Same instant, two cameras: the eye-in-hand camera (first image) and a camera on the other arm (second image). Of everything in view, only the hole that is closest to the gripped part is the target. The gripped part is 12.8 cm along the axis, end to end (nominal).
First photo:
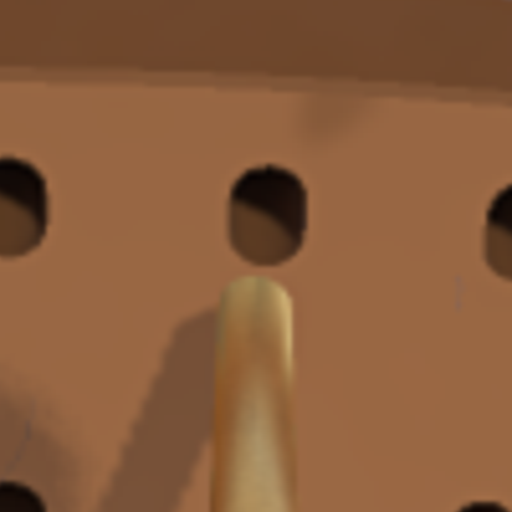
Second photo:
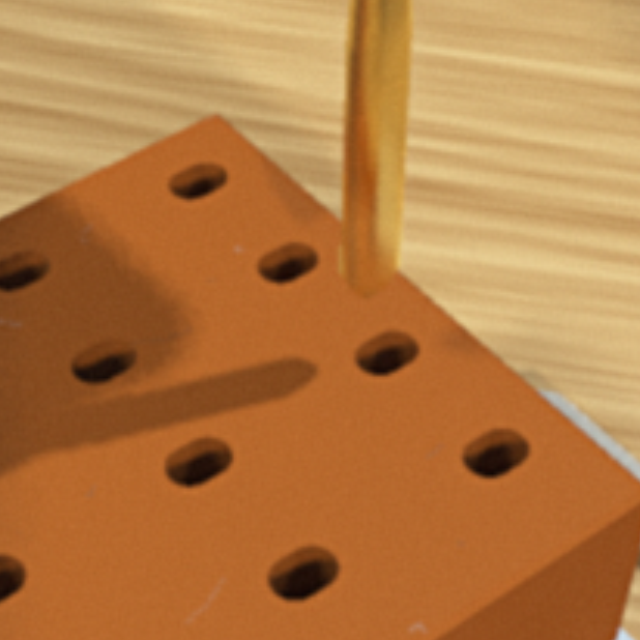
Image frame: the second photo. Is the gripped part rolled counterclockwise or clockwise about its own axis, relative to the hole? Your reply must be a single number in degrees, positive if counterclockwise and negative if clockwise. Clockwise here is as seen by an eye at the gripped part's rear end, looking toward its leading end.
+2
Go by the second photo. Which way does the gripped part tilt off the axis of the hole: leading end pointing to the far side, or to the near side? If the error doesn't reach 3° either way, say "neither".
neither
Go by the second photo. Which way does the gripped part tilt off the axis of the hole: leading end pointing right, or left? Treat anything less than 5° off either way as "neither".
neither
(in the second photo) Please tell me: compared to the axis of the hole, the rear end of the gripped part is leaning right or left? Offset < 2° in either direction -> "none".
none
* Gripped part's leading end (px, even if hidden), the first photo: (254,306)
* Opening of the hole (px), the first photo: (267,216)
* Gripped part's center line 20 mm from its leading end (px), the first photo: (254,405)
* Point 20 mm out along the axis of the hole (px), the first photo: (274,297)
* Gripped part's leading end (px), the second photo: (369,285)
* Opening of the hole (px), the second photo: (386,353)
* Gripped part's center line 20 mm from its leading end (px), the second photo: (373,183)
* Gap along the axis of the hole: 15.4 mm
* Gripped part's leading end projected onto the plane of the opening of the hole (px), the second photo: (365,356)
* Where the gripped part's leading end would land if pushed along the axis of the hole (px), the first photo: (250,244)
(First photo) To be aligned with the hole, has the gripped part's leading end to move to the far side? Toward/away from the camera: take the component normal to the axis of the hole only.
No
